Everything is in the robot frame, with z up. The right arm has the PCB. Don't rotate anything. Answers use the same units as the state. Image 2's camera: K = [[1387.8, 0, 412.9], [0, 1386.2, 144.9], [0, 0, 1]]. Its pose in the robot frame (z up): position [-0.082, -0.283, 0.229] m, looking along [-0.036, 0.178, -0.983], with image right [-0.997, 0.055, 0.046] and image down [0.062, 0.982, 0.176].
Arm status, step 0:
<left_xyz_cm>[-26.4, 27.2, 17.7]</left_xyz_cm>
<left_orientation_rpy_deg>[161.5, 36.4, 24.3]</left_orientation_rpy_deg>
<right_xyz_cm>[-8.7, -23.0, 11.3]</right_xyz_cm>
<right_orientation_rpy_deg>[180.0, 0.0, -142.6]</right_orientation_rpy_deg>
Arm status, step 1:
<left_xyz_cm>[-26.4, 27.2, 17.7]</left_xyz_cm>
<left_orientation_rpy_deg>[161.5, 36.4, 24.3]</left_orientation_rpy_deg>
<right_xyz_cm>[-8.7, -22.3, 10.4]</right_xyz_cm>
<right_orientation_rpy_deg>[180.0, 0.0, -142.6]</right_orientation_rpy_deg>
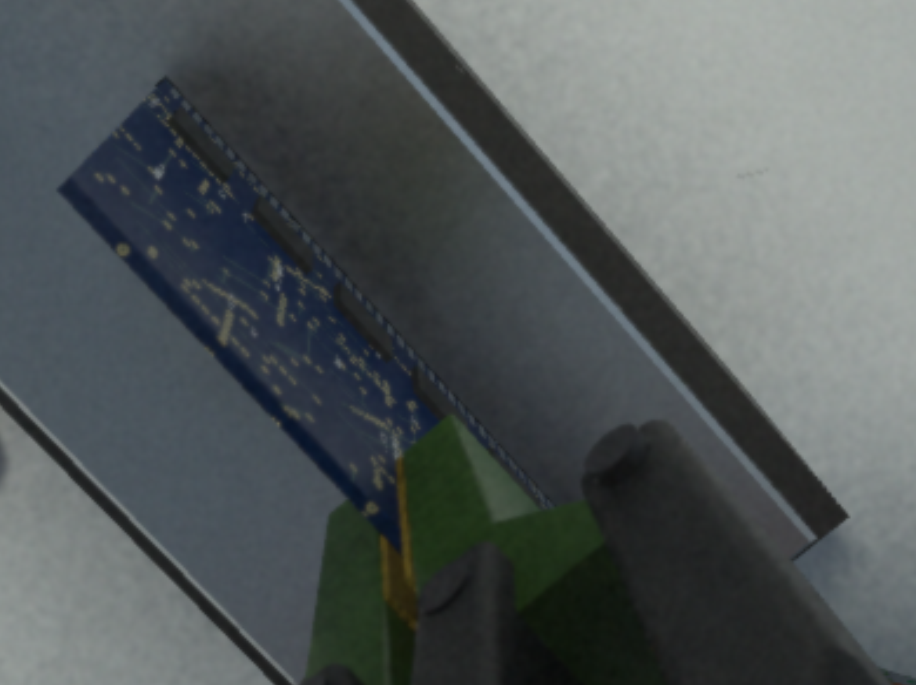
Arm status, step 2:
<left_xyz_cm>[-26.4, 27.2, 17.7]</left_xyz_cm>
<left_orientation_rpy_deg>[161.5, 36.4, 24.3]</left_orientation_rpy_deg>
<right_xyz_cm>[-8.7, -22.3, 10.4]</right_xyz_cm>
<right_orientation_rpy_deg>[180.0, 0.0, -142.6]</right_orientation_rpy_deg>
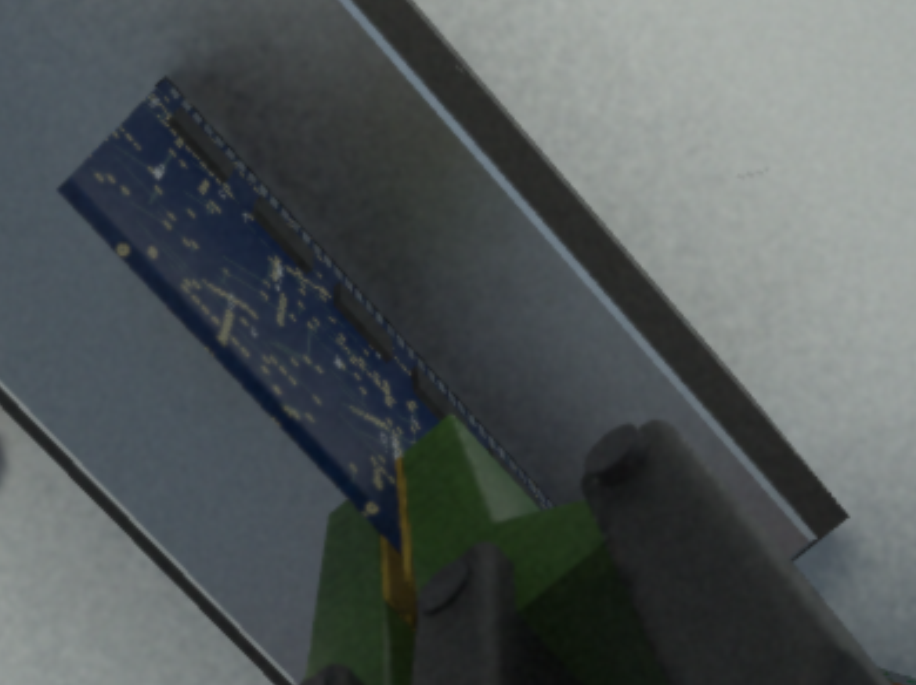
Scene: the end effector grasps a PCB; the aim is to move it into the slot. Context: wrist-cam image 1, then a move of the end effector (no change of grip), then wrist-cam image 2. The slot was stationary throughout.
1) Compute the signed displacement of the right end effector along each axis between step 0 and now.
[0.0, 0.7, -0.9]

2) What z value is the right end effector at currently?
10.4 cm
